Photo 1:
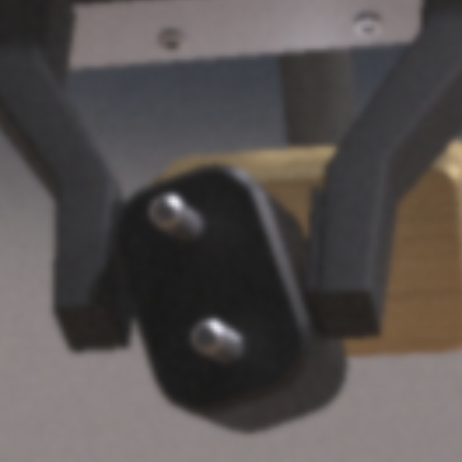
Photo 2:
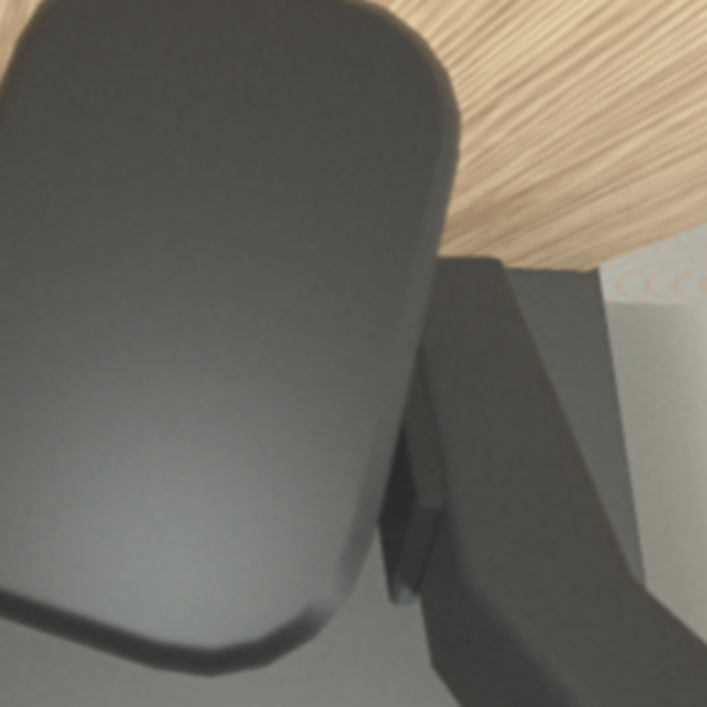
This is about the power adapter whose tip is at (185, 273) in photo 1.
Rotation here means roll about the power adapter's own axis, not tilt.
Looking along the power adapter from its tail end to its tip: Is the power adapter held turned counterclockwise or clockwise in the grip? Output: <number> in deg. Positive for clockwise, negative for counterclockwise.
17
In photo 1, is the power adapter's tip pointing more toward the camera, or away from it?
toward
